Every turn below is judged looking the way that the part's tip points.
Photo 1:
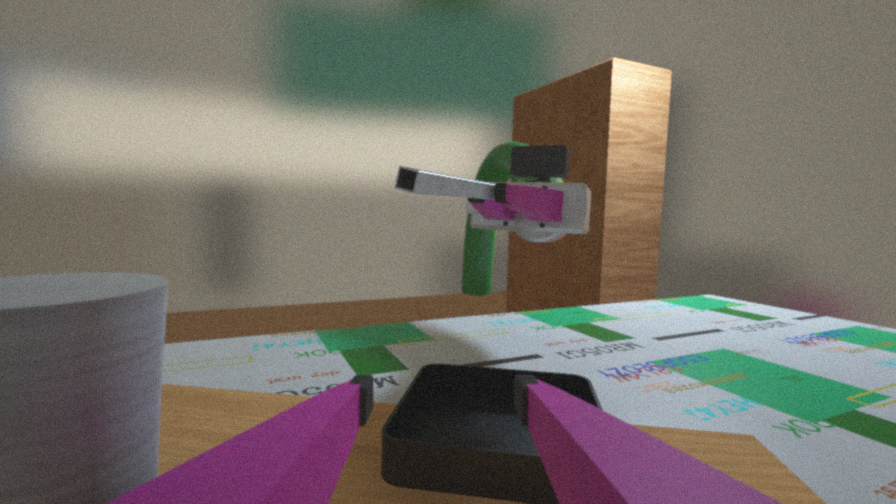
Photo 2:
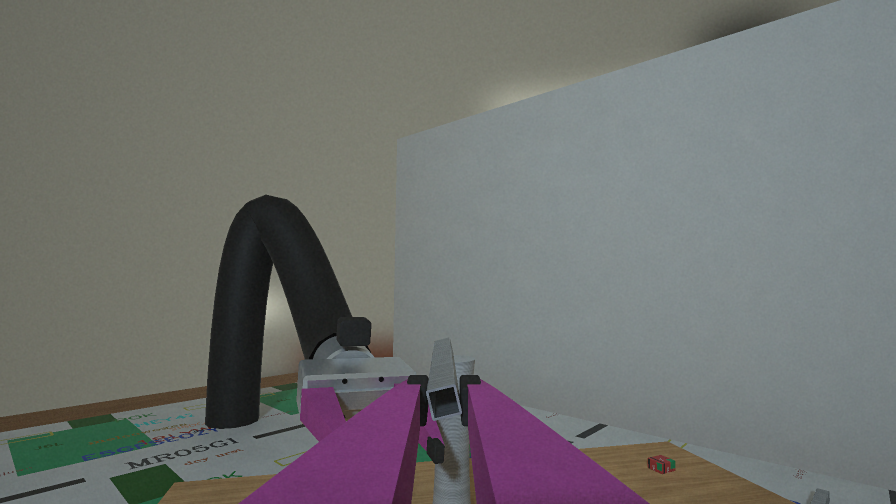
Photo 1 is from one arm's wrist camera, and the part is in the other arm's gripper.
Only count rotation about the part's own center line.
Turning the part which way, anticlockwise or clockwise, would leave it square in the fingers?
Clockwise
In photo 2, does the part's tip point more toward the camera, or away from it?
Away
